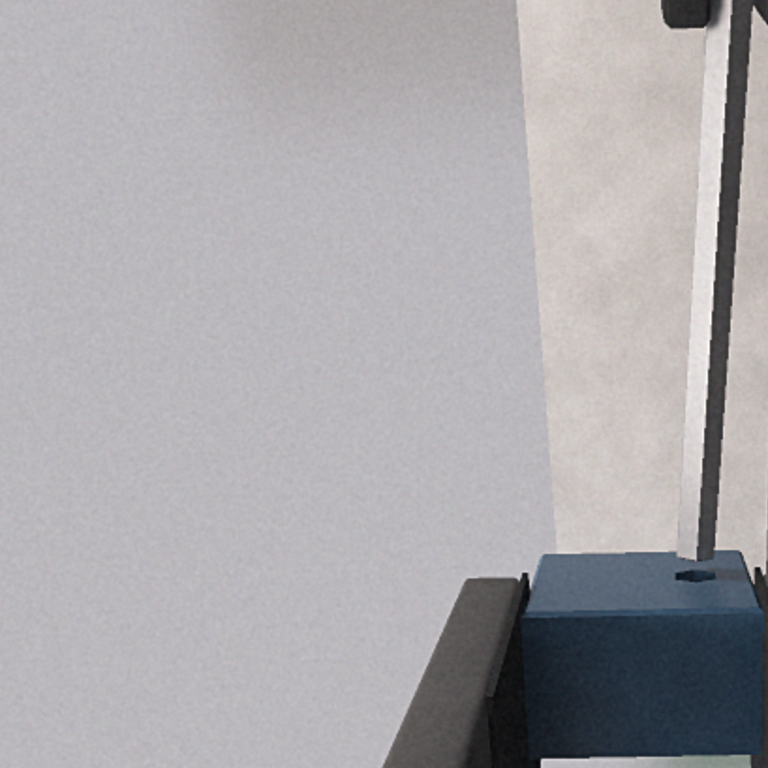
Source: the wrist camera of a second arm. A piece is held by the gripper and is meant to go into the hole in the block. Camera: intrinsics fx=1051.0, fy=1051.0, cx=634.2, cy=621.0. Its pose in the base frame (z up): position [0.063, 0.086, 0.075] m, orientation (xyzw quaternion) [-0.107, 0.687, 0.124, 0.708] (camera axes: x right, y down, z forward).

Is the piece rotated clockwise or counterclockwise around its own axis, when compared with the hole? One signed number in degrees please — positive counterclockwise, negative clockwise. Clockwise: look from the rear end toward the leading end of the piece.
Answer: 0
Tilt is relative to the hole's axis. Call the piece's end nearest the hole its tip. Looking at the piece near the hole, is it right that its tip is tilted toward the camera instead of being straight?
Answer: No
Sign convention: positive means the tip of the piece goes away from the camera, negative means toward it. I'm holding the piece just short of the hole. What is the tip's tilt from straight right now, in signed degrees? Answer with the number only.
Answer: 3
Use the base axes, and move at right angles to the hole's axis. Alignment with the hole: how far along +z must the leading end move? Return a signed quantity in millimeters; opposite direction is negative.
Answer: 0
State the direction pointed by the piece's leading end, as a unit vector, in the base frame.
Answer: [0.05, 1.00, 0.07]
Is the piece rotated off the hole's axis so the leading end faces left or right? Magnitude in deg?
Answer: left, 4°
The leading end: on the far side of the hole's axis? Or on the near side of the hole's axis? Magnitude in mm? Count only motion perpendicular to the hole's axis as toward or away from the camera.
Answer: far side, 1 mm
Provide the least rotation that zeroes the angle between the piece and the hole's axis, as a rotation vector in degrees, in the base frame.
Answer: [-4, 0, 3]
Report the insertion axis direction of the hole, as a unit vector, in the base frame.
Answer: [0.00, 1.00, 0.01]
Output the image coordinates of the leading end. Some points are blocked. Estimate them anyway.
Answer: (695, 556)
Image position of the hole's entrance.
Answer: (695, 575)
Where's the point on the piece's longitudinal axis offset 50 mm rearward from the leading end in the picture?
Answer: (727, 41)
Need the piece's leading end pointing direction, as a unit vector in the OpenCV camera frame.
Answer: [-0.04, 0.93, 0.37]
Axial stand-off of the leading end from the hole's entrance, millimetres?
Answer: 2 mm
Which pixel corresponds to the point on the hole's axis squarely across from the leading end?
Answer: (695, 558)
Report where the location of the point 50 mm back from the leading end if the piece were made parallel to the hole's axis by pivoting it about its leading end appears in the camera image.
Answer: (693, 45)
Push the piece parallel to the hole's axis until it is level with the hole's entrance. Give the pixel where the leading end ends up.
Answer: (695, 573)
